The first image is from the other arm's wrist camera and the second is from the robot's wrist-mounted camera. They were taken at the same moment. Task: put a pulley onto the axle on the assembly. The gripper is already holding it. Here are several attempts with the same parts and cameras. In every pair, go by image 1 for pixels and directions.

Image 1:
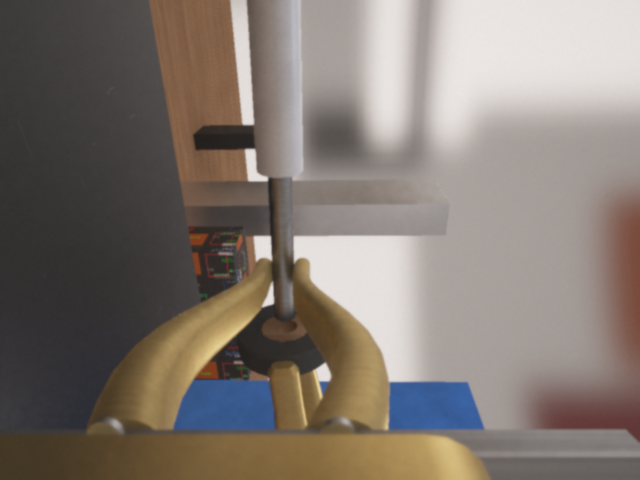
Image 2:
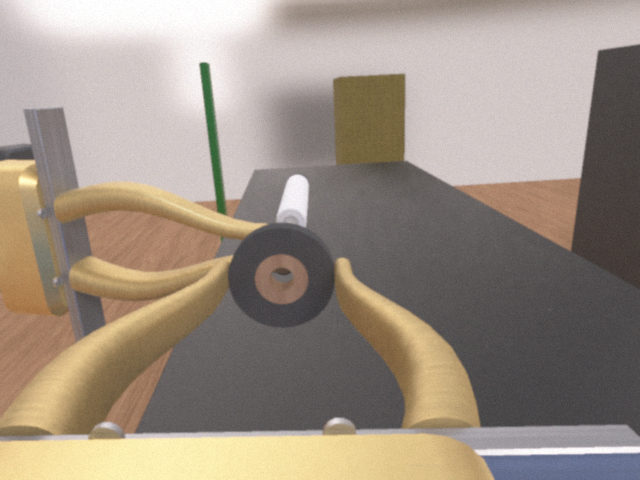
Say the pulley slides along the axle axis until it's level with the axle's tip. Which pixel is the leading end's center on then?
(285, 316)
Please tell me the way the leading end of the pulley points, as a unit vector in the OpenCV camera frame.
[-0.04, -0.92, -0.40]
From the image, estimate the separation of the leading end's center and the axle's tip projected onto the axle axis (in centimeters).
0.49 cm

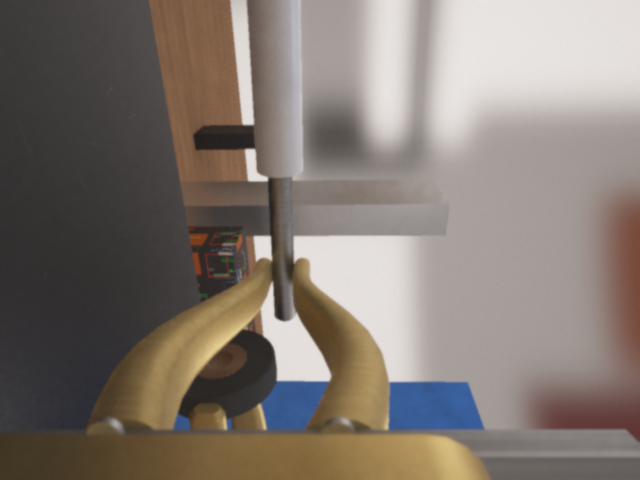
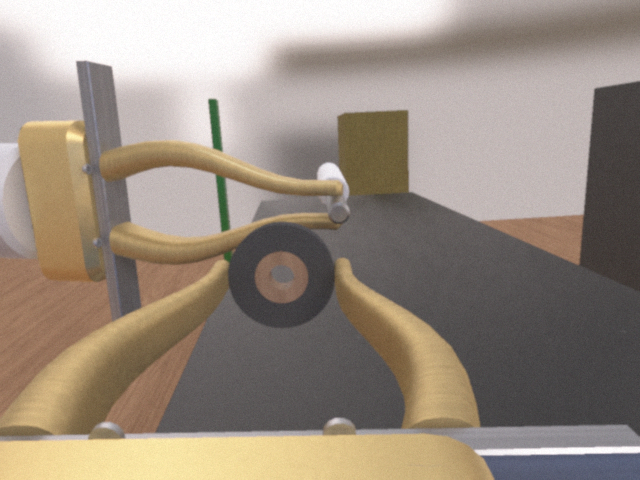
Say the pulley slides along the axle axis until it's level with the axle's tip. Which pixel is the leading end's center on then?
(218, 351)
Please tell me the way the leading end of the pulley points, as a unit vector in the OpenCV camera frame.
[-0.06, -0.91, -0.40]
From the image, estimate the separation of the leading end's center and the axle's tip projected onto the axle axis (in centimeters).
0.36 cm

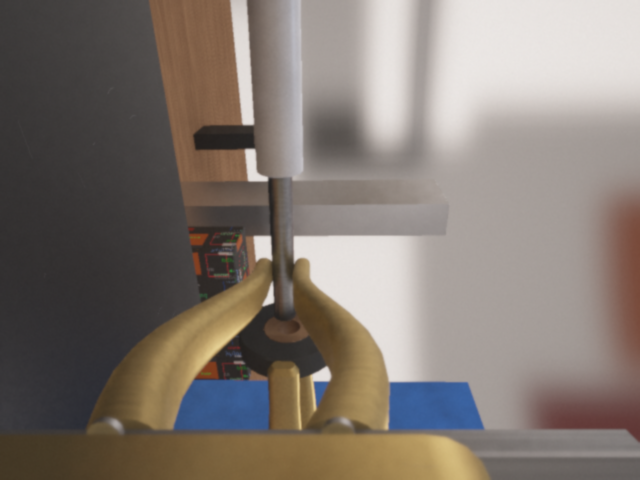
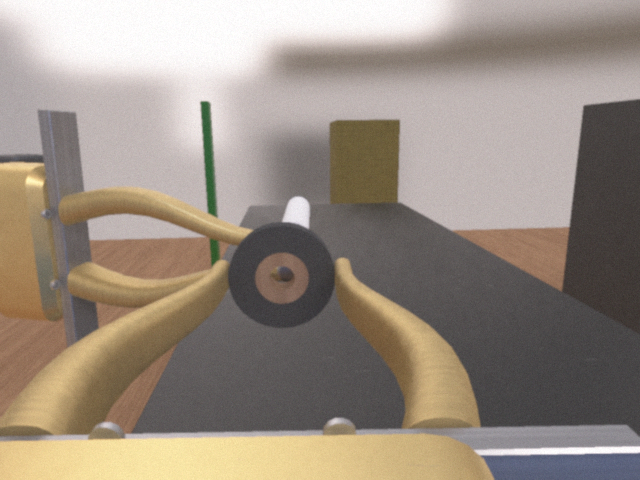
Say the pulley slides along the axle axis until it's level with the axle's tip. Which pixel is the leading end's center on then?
(288, 319)
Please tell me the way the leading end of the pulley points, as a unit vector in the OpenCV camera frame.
[-0.01, -0.90, -0.43]
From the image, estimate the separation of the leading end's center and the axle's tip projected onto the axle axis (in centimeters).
0.36 cm

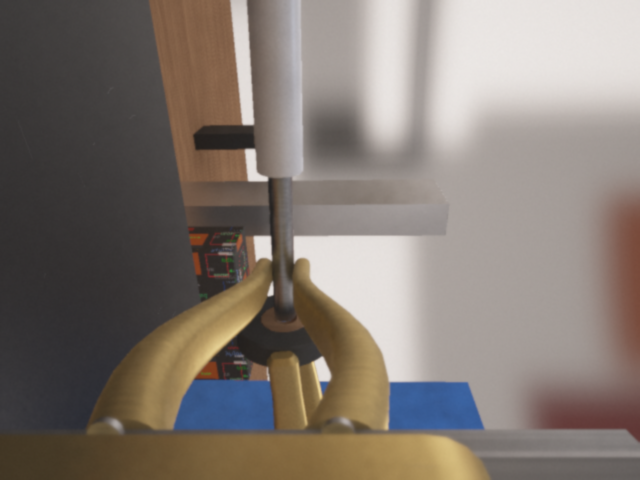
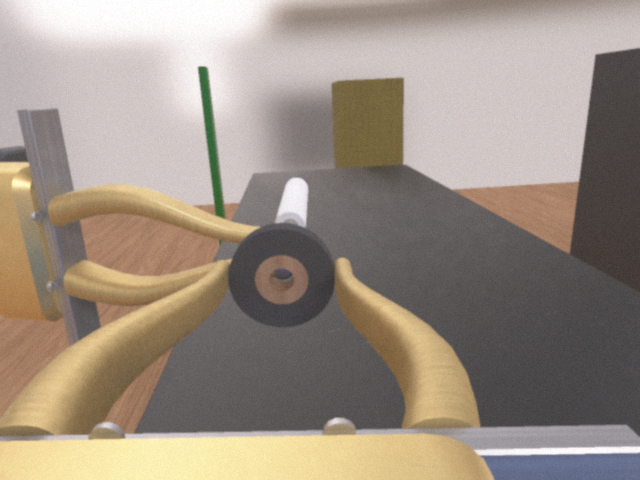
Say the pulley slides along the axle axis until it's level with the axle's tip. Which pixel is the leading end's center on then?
(285, 316)
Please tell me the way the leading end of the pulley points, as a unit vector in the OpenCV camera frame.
[0.00, -0.92, -0.40]
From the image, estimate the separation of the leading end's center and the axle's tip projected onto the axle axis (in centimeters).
0.05 cm

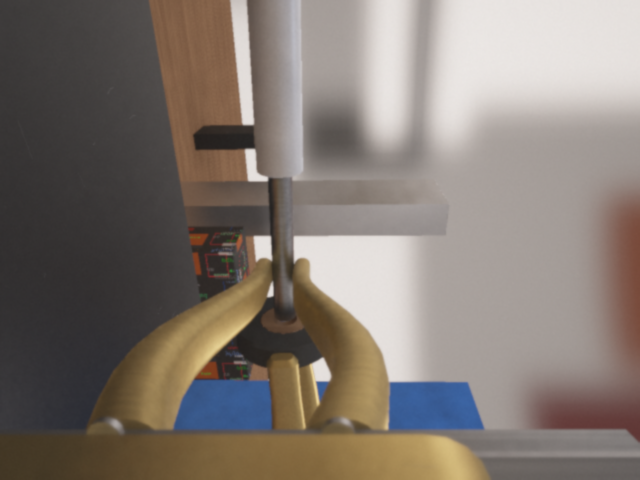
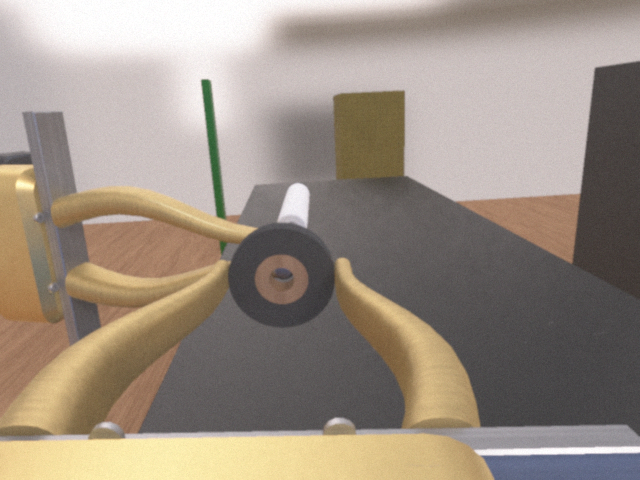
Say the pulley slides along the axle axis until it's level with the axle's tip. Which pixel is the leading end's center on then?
(285, 317)
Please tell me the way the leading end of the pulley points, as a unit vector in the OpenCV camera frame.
[0.00, -0.92, -0.40]
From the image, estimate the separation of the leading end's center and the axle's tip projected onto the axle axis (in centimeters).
0.08 cm
